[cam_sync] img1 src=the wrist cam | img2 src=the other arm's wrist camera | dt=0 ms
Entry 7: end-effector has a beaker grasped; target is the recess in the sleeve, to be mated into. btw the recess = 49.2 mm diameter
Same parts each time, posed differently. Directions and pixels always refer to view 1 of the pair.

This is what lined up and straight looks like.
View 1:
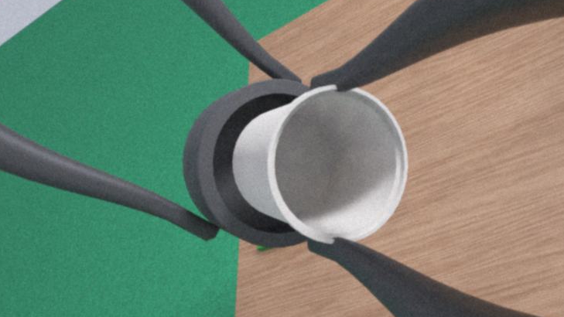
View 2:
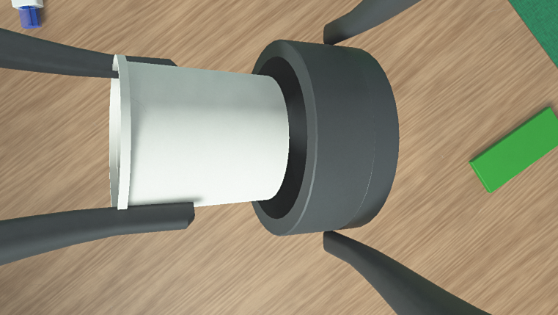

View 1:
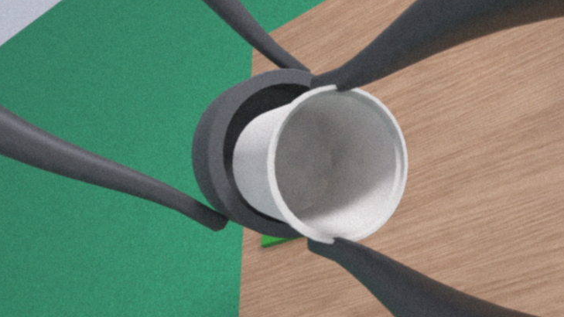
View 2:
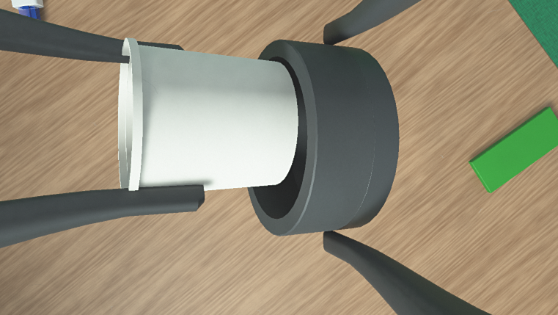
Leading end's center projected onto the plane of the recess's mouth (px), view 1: [285, 163]

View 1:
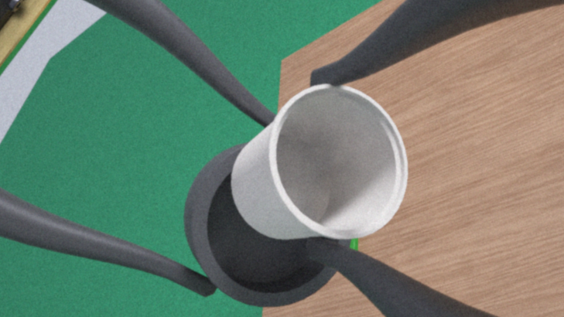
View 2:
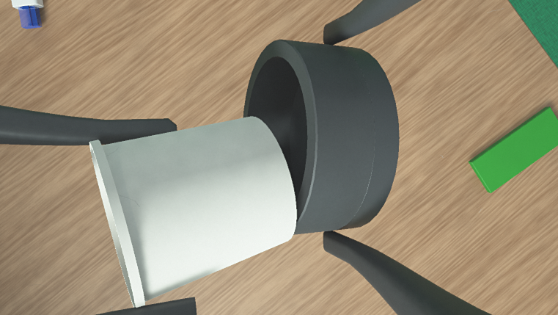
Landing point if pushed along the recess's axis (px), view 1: [280, 183]
